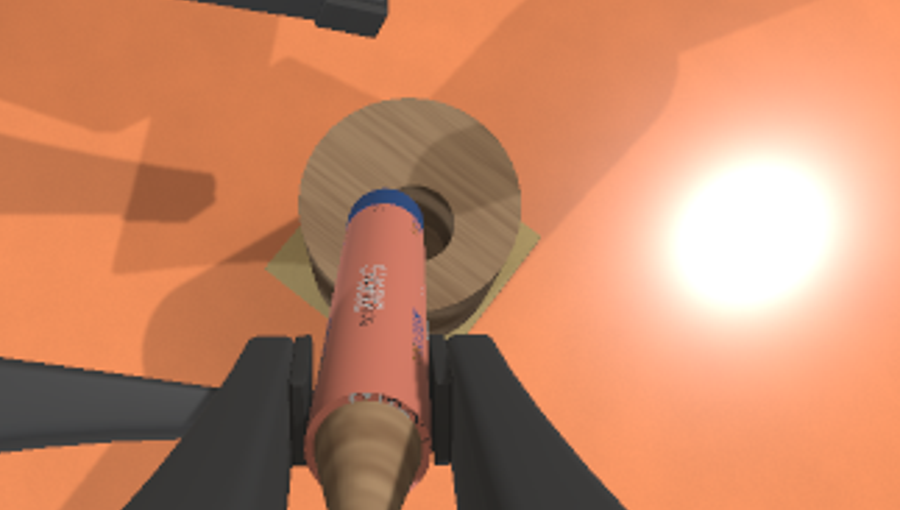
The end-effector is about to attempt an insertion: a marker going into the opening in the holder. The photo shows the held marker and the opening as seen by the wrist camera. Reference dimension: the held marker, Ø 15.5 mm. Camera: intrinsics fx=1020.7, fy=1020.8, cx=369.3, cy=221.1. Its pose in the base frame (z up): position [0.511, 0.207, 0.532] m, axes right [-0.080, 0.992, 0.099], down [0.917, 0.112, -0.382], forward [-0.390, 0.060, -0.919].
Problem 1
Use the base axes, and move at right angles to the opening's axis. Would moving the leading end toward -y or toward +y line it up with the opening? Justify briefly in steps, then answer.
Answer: Move to the right ≈ 6.7 mm, along [-0.08, 0.99, 0.10]
Move toward the bottom of the picture ≈ -4.2 mm, along [0.99, 0.09, -0.13]
y: 6.7 × 0.99 + -4.2 × 0.09 = 6.3 mm
=> +y
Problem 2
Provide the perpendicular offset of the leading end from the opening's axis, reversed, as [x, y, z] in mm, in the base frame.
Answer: [-4.7, 6.2, 1.2]
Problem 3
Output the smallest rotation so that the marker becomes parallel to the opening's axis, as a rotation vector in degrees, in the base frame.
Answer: [0, -33, -3]
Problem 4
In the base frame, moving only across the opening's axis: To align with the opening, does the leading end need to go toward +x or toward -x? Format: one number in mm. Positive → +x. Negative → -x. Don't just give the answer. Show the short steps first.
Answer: Move to the right ≈ 6.7 mm, along [-0.08, 0.99, 0.10]
Move toward the bottom of the picture ≈ -4.2 mm, along [0.99, 0.09, -0.13]
x: 6.7 × -0.08 + -4.2 × 0.99 = -4.7 mm
=> -4.7
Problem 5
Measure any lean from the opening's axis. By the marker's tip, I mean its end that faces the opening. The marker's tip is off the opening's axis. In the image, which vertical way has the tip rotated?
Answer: Up
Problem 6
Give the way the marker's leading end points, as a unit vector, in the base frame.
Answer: [-0.65, 0.06, -0.75]
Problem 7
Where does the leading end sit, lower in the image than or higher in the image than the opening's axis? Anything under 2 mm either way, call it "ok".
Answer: lower
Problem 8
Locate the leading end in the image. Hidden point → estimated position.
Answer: (385, 223)
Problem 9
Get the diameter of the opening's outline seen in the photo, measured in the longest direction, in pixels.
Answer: 80 px
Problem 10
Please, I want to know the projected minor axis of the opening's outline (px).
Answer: 77 px
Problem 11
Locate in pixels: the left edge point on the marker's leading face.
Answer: (352, 223)
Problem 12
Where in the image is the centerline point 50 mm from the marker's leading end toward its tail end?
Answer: (378, 319)
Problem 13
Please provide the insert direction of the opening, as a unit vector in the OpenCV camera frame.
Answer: [0.00, 0.26, 0.97]
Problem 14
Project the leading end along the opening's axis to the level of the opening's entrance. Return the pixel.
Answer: (384, 241)
